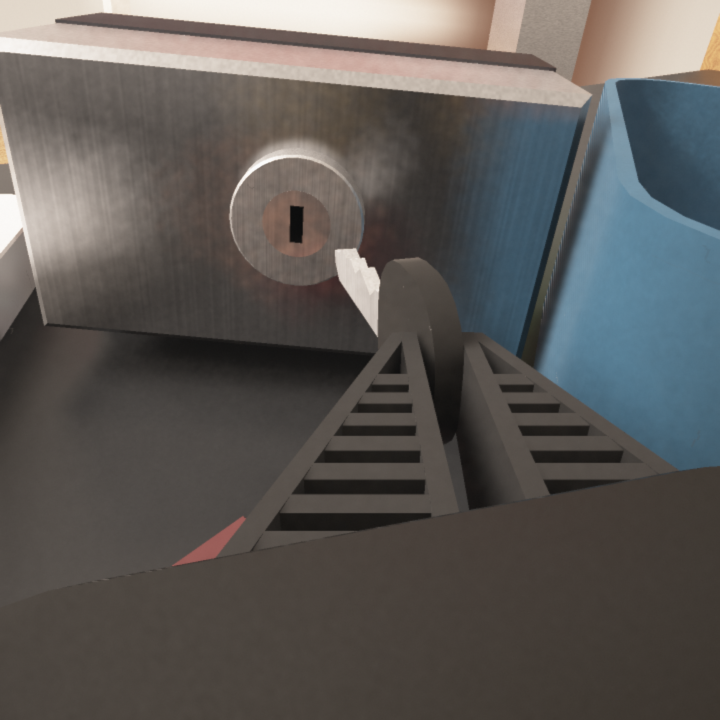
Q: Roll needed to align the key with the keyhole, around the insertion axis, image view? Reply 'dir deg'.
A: cw 5

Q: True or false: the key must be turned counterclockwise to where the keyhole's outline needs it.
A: False

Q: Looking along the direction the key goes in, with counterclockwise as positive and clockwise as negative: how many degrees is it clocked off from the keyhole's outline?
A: 5°

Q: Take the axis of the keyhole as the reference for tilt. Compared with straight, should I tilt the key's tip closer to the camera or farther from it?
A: Closer to the camera.

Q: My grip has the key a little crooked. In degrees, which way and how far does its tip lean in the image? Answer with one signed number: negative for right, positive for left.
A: 15°

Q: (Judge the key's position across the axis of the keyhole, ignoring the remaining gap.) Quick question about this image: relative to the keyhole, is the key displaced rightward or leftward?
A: It's displaced rightward.

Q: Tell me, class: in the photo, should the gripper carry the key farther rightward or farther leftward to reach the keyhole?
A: It should carry it farther leftward.
